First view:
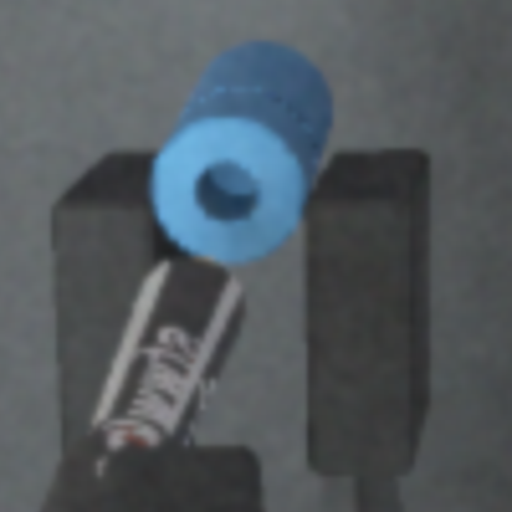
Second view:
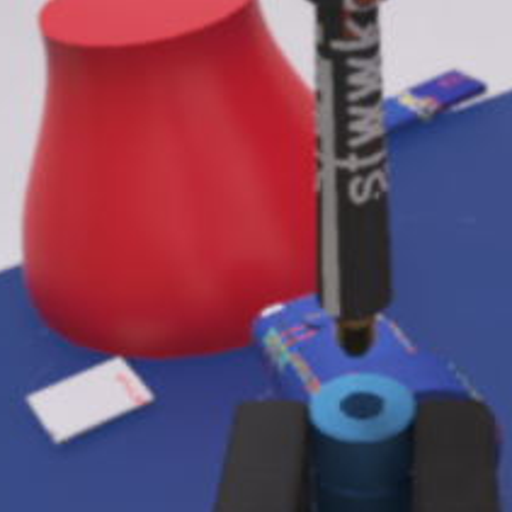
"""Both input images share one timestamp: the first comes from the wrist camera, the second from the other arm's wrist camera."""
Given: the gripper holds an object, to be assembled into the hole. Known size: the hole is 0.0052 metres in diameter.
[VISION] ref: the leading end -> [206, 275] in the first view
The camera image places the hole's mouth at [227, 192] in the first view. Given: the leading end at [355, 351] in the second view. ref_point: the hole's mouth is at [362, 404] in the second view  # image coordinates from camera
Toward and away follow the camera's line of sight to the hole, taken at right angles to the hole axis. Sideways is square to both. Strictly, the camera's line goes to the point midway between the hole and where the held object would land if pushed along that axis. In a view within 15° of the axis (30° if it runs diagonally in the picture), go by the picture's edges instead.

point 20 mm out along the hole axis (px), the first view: [190, 277]
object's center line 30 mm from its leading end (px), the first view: [142, 427]
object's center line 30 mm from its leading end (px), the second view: [349, 95]
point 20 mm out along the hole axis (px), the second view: [358, 258]
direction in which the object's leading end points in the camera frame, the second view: [0.00, 0.78, 0.62]
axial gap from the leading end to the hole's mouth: 10.2 mm
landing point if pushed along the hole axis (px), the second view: [357, 422]
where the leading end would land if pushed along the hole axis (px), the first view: [223, 232]
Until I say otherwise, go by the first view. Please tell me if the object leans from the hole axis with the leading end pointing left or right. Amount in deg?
0.0°
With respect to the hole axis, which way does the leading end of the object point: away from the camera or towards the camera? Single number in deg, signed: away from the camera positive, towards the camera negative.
0.0
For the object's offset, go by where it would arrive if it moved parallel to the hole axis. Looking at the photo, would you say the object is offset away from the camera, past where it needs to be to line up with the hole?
Yes
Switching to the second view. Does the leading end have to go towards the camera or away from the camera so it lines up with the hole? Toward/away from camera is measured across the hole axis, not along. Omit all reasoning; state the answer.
away
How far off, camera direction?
3.4 mm too close to the camera.
